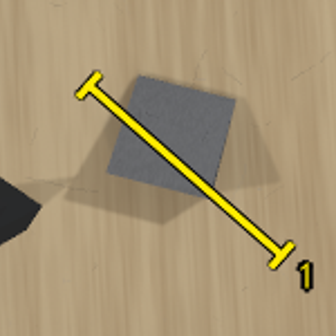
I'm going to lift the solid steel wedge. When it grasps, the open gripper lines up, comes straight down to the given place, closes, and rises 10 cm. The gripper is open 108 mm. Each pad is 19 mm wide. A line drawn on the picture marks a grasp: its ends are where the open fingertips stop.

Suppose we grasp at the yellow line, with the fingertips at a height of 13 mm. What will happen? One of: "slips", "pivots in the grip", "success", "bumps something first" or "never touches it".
slips
